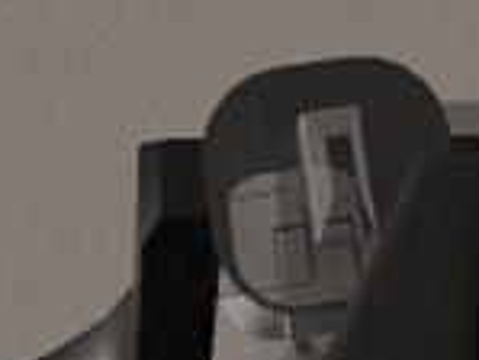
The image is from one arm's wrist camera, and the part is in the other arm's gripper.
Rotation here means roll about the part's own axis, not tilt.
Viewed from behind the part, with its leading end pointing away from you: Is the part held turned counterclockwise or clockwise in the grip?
clockwise

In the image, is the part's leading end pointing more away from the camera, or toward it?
toward

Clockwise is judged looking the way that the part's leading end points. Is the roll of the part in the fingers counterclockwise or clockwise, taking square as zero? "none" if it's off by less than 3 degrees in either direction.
clockwise
